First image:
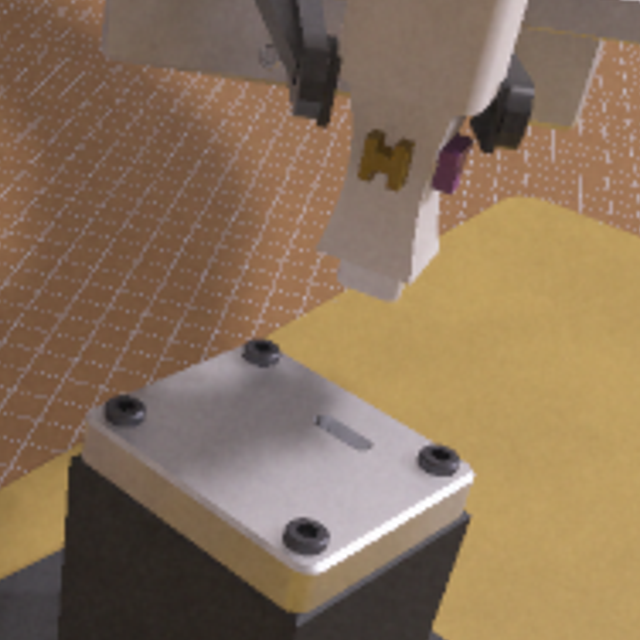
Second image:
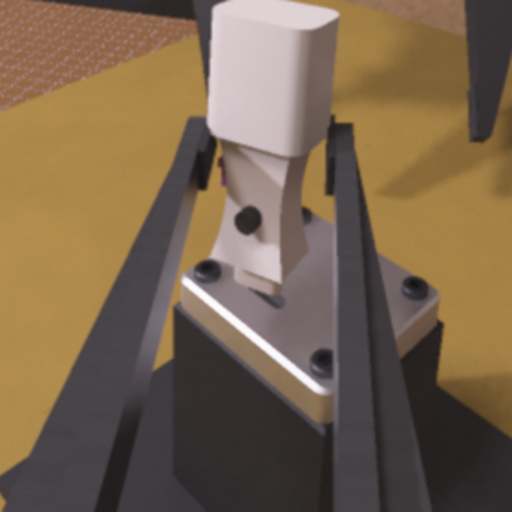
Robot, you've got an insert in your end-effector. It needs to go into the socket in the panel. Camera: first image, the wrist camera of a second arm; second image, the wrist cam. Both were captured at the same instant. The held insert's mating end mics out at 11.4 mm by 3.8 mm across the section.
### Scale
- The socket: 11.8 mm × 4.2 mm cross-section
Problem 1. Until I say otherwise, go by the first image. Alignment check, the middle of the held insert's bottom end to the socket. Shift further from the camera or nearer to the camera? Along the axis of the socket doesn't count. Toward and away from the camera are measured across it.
Nearer

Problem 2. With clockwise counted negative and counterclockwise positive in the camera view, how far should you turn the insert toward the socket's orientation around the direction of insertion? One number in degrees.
-17.1°

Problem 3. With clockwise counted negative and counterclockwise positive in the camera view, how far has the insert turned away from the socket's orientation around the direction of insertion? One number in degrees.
+17.1°

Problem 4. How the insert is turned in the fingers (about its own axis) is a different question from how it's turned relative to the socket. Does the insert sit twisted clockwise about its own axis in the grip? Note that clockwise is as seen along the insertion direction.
Yes

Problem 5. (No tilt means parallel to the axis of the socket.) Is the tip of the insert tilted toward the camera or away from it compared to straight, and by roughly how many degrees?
Away from the camera, 5.1°

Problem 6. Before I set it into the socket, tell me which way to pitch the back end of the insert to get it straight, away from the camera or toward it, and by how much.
Away from the camera by 5.1°
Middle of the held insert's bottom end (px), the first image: (367,288)
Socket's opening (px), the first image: (342,432)
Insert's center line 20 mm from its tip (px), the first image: (394,176)
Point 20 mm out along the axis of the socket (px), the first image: (369,325)
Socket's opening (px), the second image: (267,294)
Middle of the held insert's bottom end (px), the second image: (258,284)
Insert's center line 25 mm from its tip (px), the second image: (265,176)
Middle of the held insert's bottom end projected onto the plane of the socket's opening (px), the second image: (255,350)
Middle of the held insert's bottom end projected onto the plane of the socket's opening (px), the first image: (346,378)

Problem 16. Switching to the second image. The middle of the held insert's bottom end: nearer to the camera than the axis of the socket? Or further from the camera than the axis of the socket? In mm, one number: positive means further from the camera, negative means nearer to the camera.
-17.4

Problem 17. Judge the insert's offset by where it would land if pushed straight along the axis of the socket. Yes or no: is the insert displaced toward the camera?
Yes

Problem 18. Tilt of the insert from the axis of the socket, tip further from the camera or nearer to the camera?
Nearer

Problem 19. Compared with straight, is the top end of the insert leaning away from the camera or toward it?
Away
